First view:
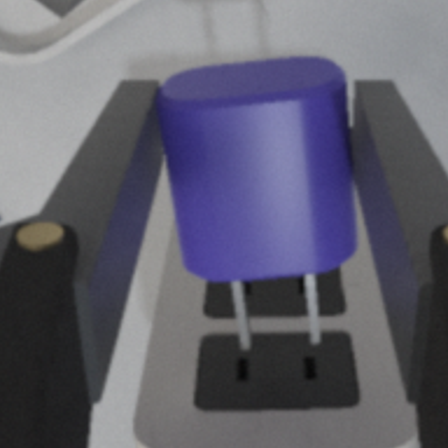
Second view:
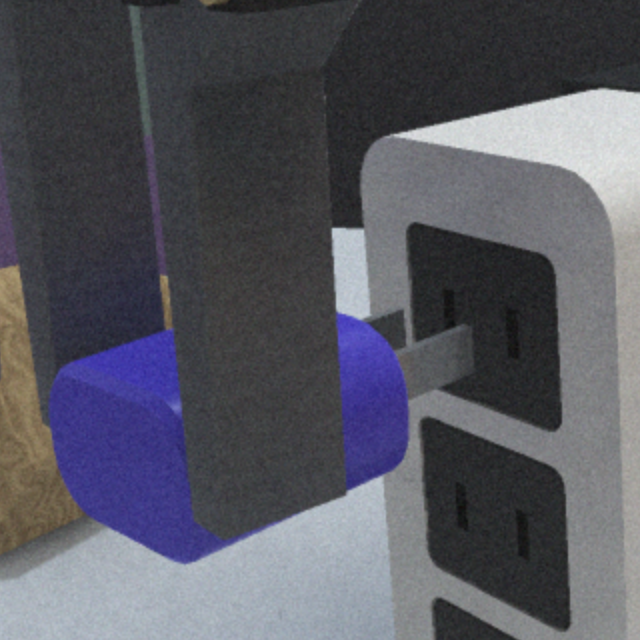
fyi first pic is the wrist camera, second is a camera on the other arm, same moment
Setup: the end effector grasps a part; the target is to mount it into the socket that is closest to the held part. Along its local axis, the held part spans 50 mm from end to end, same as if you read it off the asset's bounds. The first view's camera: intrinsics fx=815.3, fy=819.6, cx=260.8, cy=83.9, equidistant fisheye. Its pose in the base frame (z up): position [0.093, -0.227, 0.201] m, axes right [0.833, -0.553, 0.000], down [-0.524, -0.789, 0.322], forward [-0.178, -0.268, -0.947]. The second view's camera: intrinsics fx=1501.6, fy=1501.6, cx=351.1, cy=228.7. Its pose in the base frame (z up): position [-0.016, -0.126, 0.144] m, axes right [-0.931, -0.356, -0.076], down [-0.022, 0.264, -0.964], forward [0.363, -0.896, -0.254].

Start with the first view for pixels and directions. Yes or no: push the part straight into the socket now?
No. Swing the part's tail end 4.9° right, pivoting on its tip. Shift the part 0.9 mm left. Then guide it straight in.
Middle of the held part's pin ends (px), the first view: (280, 338)
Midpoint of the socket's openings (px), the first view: (276, 368)
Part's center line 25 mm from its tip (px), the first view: (266, 219)
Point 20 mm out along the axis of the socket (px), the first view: (274, 279)
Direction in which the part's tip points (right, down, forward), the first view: [0.11, 0.94, 0.31]
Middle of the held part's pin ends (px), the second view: (436, 337)
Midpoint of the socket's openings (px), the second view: (480, 323)
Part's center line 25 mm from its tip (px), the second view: (291, 395)
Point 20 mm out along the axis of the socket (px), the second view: (362, 362)
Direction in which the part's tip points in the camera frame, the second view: [0.74, -0.24, 0.63]
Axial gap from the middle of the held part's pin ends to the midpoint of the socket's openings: 6.9 mm
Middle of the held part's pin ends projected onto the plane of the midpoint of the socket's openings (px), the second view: (475, 324)
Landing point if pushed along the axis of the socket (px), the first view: (281, 367)
